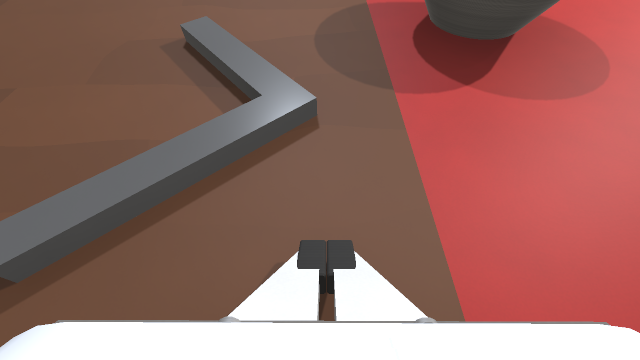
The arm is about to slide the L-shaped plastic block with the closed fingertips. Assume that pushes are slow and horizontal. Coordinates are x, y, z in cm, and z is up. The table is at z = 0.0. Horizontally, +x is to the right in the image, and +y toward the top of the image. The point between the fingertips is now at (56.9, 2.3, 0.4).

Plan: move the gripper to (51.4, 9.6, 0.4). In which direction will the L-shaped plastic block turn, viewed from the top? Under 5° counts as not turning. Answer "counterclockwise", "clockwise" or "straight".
straight

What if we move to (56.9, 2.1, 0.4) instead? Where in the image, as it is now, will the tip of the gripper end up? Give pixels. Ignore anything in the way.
(326, 252)
